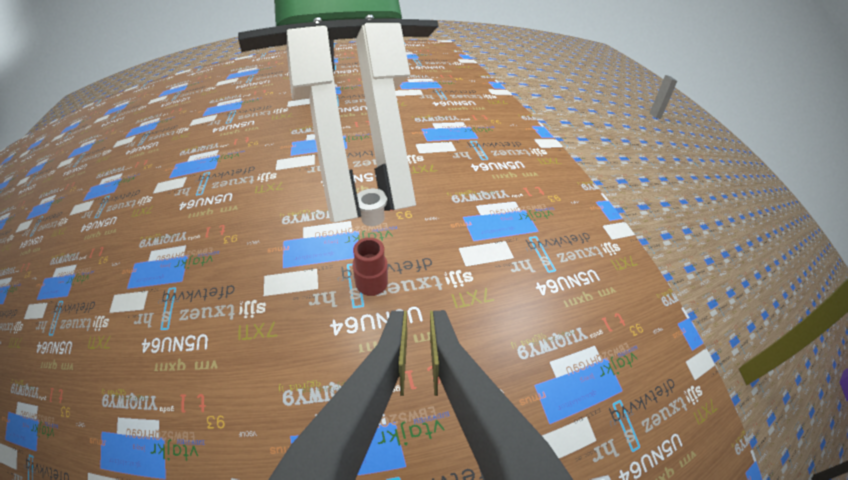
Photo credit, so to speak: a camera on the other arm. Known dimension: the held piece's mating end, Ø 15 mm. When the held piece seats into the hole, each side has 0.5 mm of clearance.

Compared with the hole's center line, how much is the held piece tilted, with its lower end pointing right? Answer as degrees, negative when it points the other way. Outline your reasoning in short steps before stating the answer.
Lower end at (373, 218)
10 mm back along its center line: (371, 206)
If it were straight, that would be at (372, 206)
The difference has a component of 0.9 px left
At about 1.61 px/mm, that's 0.9 / 1.61 = 0.6 mm
Its upper end leans asin(0.6 / 10) = 3° that way, so its lower end points right
So: +3
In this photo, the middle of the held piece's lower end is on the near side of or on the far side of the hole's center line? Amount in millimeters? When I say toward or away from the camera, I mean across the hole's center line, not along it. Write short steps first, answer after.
Lower end at (373, 218), hole at (368, 248)
Gap along the axis ≈ 24.9 mm
Pushed straight in, it lands at (374, 243)
Its miss has a component of 4.3 px to the far side
Scale that way ≈ 1.1 px/mm
Offset = 4.3 / 1.1 = 3.9 mm
So: 3.9 mm to the far side
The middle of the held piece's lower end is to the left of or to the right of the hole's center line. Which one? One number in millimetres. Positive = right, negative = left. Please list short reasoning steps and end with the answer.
Lower end at (373, 218), hole at (368, 248)
Gap along the axis ≈ 24.9 mm
Pushed straight in, it lands at (374, 243)
Its miss has a component of 6.2 px right
Scale that way ≈ 1.45 px/mm
Offset = 6.2 / 1.45 = 4.3 mm
So: +4.3
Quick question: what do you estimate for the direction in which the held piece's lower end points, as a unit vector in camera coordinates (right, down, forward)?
[-0.01, 0.70, 0.71]
